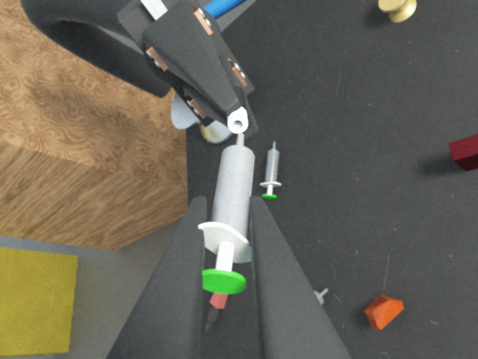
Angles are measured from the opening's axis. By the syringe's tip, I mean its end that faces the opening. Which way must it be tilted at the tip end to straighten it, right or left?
left
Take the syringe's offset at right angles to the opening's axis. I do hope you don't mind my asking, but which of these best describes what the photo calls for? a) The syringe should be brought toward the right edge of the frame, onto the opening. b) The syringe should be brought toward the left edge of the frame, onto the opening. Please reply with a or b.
b
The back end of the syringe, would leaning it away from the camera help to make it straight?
No
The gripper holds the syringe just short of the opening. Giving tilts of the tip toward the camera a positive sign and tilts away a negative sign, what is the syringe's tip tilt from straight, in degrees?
+19°
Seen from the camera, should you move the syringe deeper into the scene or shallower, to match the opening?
Shallower
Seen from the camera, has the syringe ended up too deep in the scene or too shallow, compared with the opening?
Too deep
